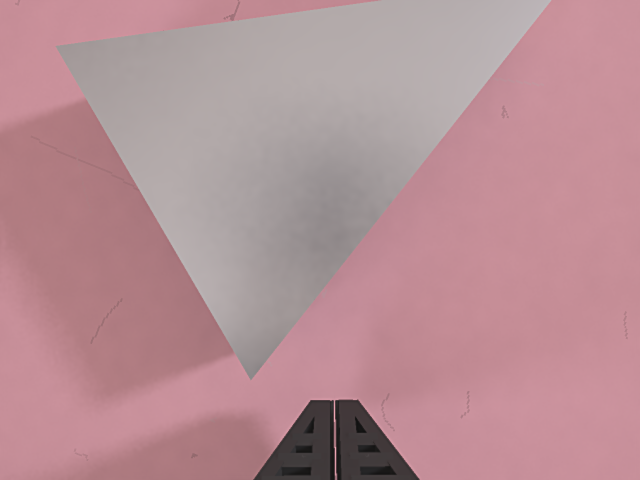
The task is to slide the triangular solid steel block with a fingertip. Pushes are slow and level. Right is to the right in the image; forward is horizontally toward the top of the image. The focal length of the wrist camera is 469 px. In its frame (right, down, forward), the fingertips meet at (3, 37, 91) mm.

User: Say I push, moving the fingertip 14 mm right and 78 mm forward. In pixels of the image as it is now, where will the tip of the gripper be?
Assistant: (414, 17)

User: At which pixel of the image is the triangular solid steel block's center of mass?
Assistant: (294, 148)

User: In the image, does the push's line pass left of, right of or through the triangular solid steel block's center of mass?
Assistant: Right of it

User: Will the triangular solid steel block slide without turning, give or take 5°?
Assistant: No.
